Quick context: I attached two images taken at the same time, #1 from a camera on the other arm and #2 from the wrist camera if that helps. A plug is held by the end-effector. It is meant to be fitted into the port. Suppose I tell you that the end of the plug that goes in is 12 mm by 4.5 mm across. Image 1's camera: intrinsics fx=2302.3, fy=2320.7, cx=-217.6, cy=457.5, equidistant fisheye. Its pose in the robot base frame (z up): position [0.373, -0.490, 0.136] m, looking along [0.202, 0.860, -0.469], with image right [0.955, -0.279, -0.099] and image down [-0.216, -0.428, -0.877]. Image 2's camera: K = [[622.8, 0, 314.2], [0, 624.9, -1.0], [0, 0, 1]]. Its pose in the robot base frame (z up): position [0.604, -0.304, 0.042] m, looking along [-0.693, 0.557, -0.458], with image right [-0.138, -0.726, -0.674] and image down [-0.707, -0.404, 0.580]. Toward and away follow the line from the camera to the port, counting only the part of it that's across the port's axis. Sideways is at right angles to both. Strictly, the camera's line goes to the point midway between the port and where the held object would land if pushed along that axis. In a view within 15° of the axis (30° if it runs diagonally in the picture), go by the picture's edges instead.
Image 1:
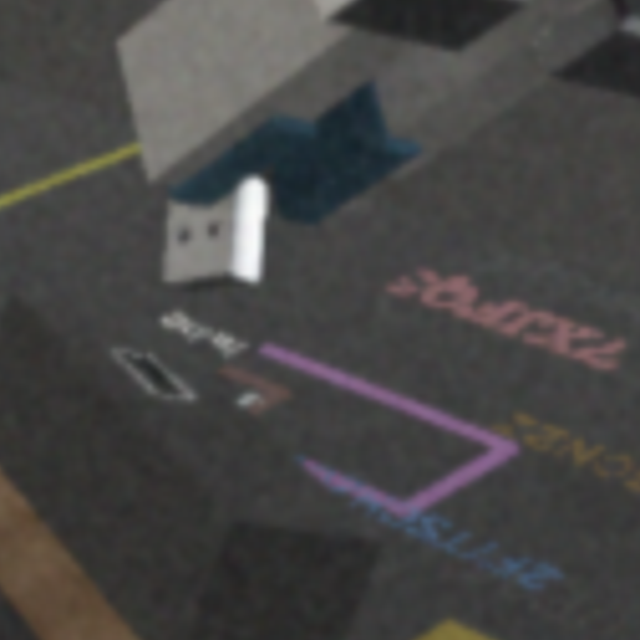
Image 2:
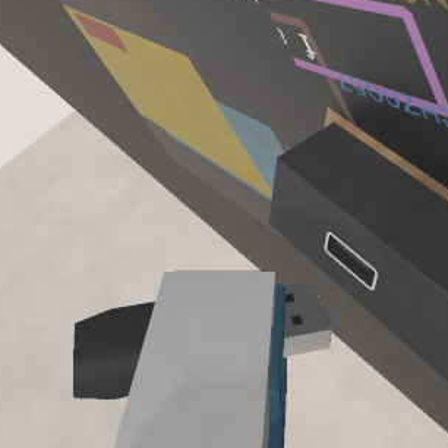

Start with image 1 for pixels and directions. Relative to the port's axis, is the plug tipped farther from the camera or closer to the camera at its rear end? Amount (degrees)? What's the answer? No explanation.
27° farther
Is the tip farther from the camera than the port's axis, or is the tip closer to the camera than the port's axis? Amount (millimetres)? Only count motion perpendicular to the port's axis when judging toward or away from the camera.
3 mm closer
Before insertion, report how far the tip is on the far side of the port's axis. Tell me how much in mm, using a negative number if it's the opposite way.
-3
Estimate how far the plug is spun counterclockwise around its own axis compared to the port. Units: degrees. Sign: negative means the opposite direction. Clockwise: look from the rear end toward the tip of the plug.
10
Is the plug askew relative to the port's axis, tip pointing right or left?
Right
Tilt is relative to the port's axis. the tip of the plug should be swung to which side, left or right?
left
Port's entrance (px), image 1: (152, 374)
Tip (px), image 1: (209, 283)
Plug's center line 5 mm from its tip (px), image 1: (212, 242)
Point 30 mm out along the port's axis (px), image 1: (230, 143)
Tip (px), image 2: (320, 313)
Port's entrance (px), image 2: (350, 260)
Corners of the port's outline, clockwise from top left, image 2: (329, 233), (375, 271), (371, 288), (326, 249)
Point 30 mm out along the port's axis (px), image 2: (241, 356)
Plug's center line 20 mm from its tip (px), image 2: (215, 333)
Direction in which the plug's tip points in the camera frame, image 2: [0.95, -0.01, 0.32]
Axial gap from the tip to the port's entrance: 14 mm
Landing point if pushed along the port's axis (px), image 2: (366, 271)
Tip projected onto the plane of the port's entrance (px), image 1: (172, 389)
